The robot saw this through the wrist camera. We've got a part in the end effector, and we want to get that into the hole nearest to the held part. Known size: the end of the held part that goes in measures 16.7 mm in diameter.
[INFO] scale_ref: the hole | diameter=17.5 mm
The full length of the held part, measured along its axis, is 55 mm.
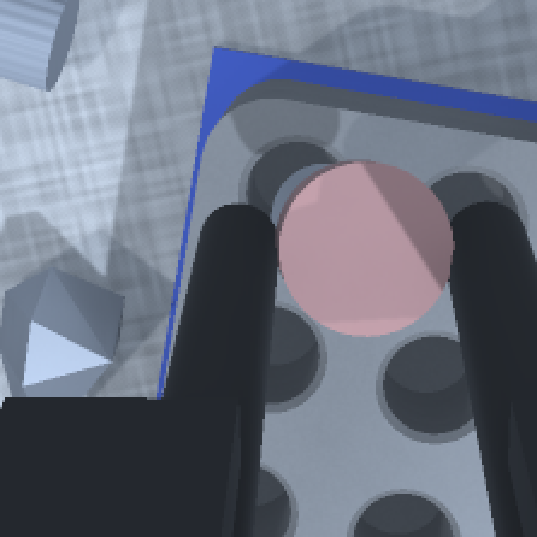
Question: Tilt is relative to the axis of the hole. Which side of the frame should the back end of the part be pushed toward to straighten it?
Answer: Left
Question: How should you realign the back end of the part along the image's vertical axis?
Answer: Tilt it down
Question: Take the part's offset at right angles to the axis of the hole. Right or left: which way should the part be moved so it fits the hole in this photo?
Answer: left
